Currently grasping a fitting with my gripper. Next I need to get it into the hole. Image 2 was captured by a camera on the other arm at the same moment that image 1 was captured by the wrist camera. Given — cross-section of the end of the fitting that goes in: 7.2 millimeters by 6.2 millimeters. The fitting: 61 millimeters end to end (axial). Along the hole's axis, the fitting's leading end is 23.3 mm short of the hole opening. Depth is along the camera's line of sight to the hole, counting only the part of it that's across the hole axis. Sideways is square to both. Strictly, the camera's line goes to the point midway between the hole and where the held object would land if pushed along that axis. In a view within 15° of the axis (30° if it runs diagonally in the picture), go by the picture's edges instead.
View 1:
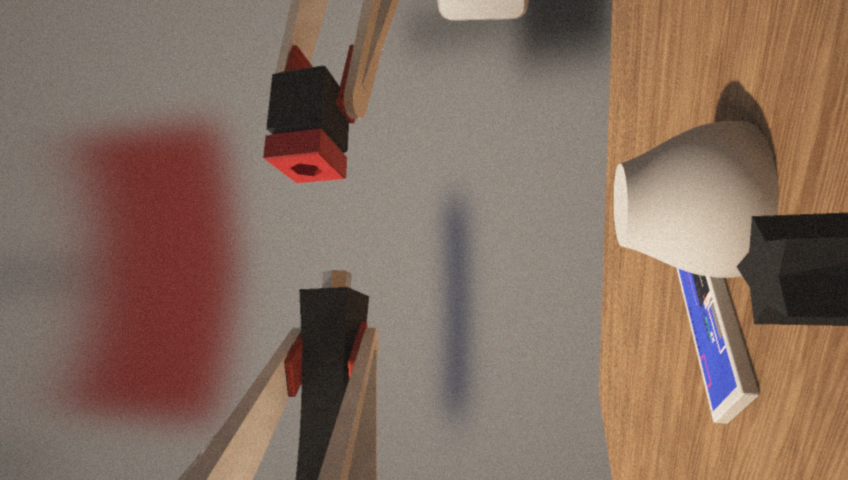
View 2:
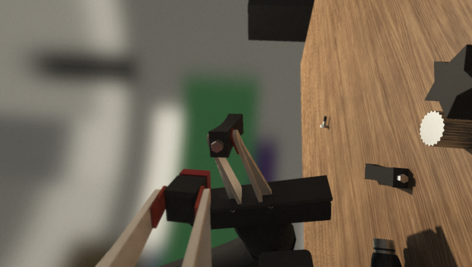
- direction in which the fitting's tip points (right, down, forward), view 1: [-0.02, -0.96, 0.26]
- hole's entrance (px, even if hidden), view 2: [197, 182]
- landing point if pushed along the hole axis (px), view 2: [204, 162]
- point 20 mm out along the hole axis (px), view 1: [300, 250]
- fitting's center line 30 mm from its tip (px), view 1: [333, 399]
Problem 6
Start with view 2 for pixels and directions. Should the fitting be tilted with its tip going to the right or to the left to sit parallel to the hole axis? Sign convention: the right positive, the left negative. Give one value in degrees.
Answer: +1
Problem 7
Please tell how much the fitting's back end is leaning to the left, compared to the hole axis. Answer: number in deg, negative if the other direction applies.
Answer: -1
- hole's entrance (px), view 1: [306, 170]
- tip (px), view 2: [216, 147]
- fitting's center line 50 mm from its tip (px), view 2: [233, 126]
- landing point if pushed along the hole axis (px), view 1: [342, 186]
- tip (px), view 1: [337, 272]
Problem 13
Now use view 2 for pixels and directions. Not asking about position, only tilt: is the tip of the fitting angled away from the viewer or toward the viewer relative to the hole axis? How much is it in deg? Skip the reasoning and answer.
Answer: away, 1°
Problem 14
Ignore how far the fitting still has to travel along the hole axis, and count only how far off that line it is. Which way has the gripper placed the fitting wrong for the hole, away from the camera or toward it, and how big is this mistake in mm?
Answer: Toward the camera, 11.9 mm.
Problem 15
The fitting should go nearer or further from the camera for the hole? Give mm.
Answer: Further, 11.9 mm.
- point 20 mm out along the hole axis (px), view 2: [208, 167]
